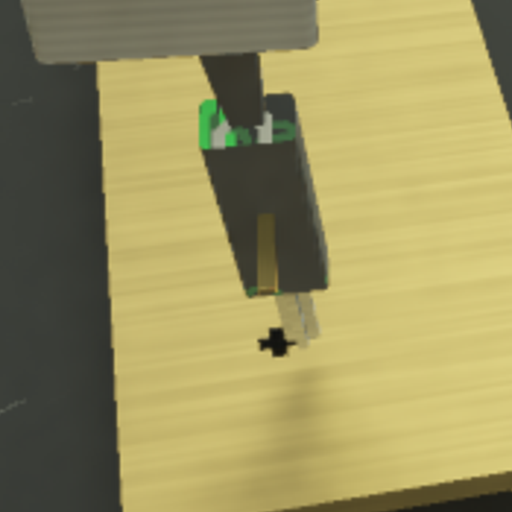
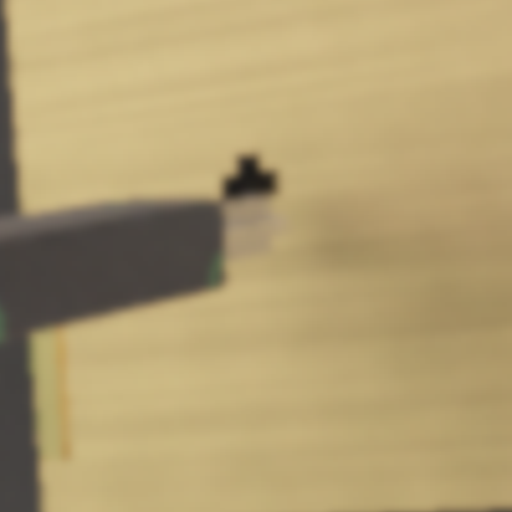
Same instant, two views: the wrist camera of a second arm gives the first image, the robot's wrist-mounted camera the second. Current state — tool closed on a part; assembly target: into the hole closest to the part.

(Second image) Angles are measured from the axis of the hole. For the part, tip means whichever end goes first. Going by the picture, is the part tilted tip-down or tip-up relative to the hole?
tip-up

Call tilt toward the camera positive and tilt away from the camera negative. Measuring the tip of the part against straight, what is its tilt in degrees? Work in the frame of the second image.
+3°

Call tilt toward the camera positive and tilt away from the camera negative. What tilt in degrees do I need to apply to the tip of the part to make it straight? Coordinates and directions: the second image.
-3°

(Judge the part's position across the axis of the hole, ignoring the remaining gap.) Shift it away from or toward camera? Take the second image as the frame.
Away

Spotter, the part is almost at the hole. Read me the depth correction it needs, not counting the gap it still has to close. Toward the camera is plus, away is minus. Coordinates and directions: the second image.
-4 mm

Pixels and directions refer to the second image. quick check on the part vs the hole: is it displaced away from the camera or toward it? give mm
toward the camera, 4 mm

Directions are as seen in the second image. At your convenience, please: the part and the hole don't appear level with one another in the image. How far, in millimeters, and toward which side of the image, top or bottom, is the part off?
Toward the bottom, 3 mm

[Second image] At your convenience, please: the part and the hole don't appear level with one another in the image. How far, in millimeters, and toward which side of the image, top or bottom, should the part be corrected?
Toward the top, 3 mm

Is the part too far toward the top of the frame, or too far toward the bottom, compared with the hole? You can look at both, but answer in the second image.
Too far toward the bottom
